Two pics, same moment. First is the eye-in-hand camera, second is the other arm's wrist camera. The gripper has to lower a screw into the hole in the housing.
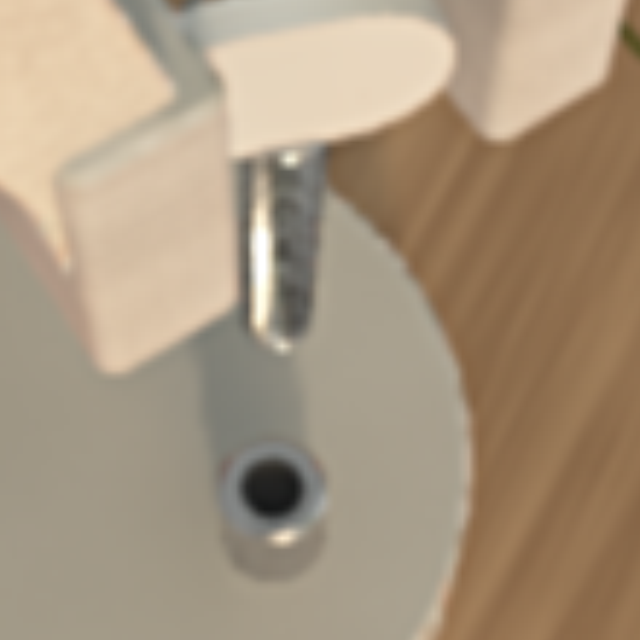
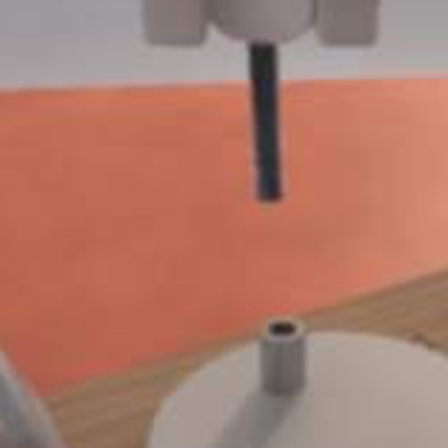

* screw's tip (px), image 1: (276, 317)
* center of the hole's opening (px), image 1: (272, 488)
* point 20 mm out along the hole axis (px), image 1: (269, 399)
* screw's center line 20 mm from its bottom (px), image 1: (283, 178)
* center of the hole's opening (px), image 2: (282, 328)
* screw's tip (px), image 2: (270, 198)
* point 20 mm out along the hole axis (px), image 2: (282, 232)
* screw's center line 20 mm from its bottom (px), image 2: (264, 82)
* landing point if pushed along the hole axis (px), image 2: (271, 335)
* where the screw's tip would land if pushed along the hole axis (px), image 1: (278, 452)
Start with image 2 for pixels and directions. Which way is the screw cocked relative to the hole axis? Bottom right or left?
right
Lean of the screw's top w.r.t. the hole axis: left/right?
left
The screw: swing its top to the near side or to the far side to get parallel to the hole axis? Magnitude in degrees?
0 degrees
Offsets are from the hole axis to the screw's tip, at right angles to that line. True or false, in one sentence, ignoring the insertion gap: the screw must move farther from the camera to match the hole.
True, it must move farther from the camera.
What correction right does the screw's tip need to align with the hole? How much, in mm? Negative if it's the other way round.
+2.1
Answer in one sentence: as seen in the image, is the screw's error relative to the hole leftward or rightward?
Its error is leftward.
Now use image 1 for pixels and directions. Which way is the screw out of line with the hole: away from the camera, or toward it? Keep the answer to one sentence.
It is out of line away from the camera.
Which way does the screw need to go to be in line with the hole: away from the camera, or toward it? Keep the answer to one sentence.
It needs to go toward the camera.
